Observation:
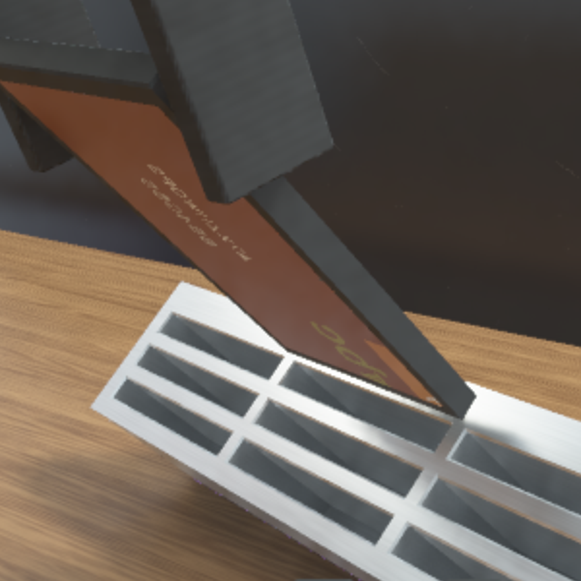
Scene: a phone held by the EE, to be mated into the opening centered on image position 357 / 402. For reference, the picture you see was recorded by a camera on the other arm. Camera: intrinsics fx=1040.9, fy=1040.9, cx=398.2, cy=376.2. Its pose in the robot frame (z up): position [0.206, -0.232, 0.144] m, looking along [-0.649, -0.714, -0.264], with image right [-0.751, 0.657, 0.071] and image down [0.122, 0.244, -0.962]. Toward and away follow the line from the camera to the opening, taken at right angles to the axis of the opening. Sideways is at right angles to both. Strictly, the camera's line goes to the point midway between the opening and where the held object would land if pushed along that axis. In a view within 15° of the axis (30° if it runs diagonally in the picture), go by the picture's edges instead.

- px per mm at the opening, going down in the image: 3.7
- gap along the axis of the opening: 10.0 mm
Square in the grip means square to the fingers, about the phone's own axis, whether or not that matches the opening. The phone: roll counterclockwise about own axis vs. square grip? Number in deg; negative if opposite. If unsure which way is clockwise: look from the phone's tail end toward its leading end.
0.0
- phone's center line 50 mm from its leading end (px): (263, 261)
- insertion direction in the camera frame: [0.53, 0.52, 0.67]
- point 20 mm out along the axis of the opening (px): (314, 363)
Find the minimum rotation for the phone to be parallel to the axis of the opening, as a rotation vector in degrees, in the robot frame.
[3, 0, -3]
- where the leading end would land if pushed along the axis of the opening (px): (396, 393)
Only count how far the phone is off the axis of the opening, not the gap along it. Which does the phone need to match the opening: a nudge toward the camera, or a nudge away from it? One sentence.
It needs a nudge away from the camera.
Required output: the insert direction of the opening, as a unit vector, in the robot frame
[-0.77, 0.00, -0.64]
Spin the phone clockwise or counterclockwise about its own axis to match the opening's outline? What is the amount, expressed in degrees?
clockwise, 1.3 degrees
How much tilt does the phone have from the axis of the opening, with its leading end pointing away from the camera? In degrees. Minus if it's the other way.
4.1
